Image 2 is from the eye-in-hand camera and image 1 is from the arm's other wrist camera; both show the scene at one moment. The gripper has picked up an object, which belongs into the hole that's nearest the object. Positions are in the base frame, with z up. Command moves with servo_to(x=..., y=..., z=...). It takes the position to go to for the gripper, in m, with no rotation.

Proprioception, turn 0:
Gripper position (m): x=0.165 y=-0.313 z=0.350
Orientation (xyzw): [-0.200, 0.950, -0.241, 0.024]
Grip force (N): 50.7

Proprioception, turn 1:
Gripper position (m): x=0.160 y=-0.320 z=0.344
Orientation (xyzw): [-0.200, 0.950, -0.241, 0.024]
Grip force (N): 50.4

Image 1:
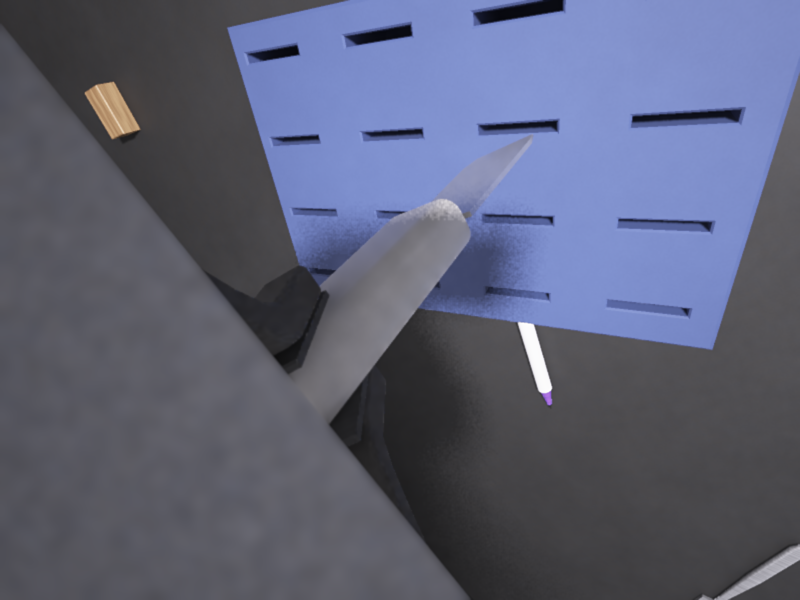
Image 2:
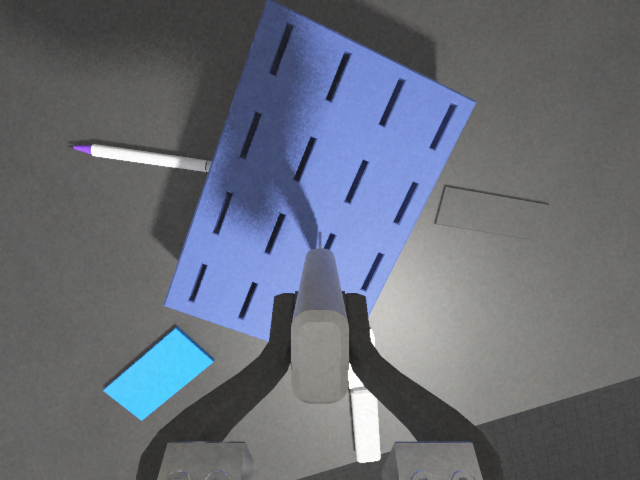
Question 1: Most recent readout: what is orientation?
[-0.200, 0.950, -0.241, 0.024]
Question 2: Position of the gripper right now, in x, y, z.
x=0.160 y=-0.320 z=0.344
